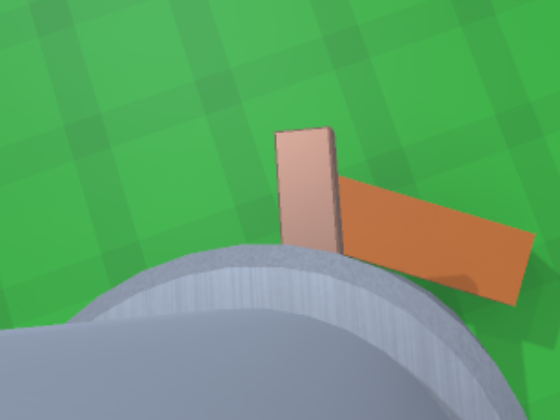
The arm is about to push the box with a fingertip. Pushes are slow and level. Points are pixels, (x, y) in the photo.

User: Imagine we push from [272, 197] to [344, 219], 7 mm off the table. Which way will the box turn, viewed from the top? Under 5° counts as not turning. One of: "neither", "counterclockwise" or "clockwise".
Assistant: neither
